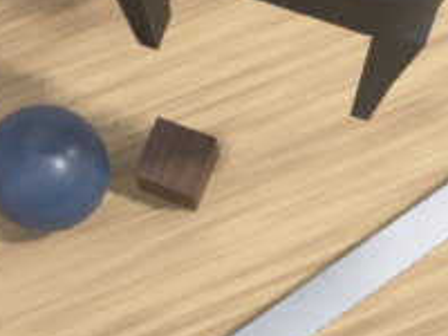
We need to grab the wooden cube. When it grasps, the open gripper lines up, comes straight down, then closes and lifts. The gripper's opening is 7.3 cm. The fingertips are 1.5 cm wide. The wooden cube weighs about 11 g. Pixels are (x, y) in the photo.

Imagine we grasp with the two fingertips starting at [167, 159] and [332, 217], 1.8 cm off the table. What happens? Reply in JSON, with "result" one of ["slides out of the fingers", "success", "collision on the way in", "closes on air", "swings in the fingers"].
{"result": "collision on the way in"}
